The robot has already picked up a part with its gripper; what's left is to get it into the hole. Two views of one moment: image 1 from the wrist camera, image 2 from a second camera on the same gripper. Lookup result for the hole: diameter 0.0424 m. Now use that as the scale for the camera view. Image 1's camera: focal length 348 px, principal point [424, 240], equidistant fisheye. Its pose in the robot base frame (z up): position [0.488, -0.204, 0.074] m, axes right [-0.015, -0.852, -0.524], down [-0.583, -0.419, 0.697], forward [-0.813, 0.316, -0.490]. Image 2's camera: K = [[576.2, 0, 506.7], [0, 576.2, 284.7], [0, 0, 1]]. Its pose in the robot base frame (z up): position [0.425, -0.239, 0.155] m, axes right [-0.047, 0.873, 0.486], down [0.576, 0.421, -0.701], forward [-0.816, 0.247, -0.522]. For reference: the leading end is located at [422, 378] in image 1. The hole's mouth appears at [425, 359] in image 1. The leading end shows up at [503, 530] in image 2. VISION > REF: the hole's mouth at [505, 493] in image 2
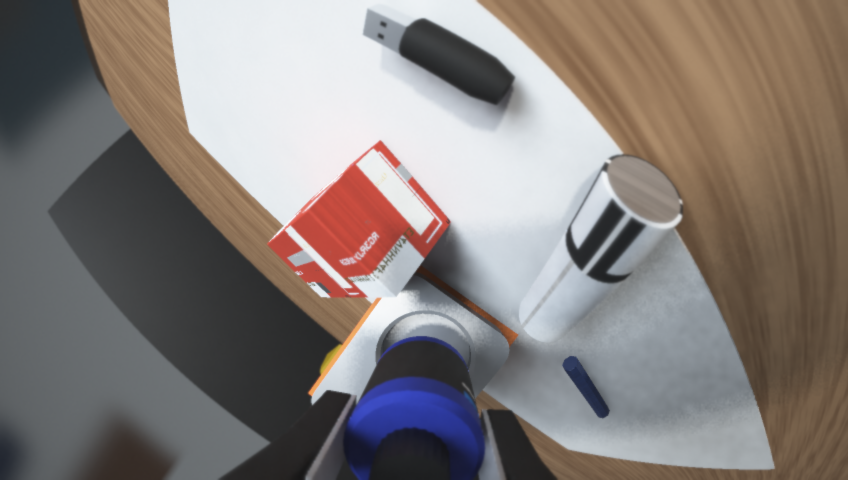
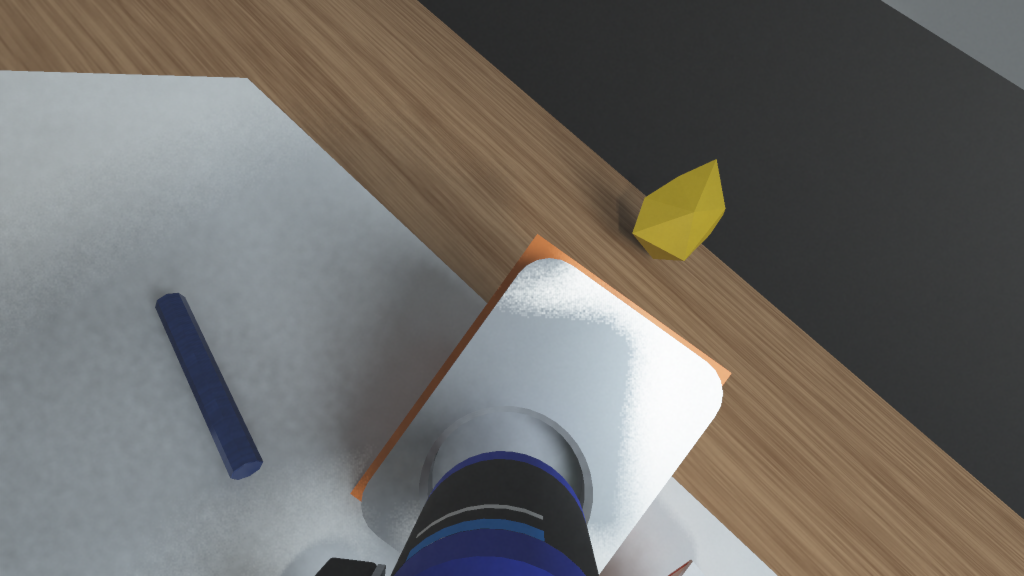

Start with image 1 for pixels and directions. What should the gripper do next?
It's lined up and straight, so guide it straight in.

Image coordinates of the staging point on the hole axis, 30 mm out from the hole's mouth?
[422, 384]

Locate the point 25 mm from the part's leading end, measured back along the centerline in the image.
[418, 407]

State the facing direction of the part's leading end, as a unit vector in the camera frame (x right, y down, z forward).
[0.04, 0.00, 1.00]

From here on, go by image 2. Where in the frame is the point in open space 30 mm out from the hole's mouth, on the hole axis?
[500, 542]

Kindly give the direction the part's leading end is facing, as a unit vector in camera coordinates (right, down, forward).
[0.04, 0.00, 1.00]

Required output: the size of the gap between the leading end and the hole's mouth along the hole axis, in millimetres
23.8

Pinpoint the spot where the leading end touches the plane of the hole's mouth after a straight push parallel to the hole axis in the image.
[507, 492]

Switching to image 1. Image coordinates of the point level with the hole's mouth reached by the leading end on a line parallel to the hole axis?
[424, 359]
